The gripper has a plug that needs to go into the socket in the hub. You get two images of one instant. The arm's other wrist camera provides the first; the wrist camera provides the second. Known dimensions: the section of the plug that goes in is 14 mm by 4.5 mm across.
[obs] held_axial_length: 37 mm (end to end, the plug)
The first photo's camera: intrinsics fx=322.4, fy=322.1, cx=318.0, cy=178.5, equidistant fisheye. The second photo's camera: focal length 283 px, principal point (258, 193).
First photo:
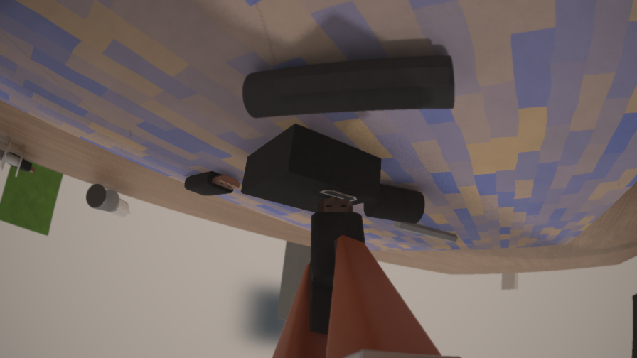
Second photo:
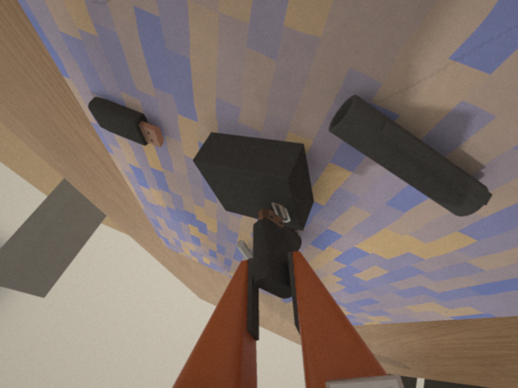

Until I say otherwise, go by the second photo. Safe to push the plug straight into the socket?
Not yet. Swing the plug's tail end 20° to the left and 21° away from the viewer, pivoting on its tip. Roll it 33° clockwise, as seen from its tail end. Shift the plug 3.7 mm to the right and 2.8 mm toward the viewer. Then slide it straight in.
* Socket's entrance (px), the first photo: (340, 195)
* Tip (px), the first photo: (335, 201)
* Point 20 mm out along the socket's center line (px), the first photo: (335, 244)
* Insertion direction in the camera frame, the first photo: [0.11, -0.94, 0.32]
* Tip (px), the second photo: (272, 215)
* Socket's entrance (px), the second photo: (281, 213)
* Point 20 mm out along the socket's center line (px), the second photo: (265, 251)
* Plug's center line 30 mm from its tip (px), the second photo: (275, 271)
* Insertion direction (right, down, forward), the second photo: [0.39, -0.80, 0.45]
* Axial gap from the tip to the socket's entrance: 1.8 mm
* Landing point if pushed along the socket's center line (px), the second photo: (273, 212)
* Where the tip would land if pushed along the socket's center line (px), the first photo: (335, 197)

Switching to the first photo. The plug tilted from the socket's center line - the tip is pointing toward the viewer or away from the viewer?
Away

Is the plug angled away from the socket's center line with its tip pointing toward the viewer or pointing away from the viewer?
Away
